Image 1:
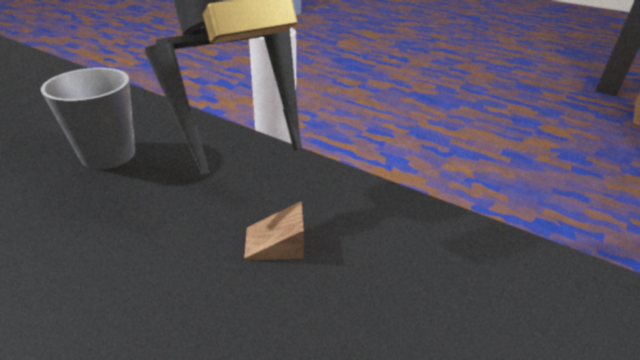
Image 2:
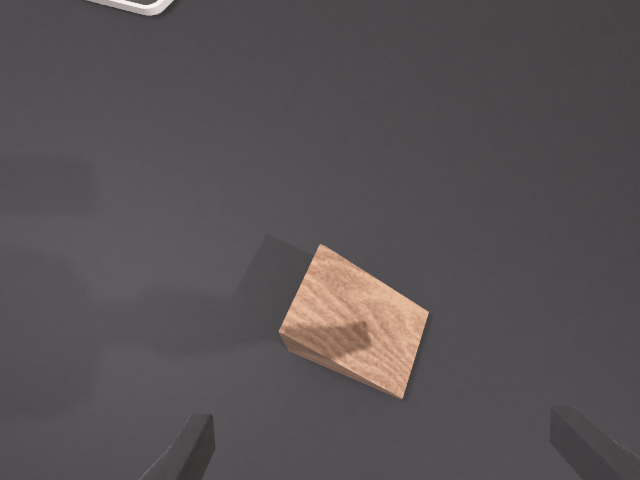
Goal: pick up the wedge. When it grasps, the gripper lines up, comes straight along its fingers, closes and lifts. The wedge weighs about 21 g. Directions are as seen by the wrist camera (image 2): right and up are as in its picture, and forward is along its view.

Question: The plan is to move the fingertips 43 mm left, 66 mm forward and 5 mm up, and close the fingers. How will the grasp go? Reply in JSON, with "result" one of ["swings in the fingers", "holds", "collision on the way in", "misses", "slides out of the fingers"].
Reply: {"result": "collision on the way in"}
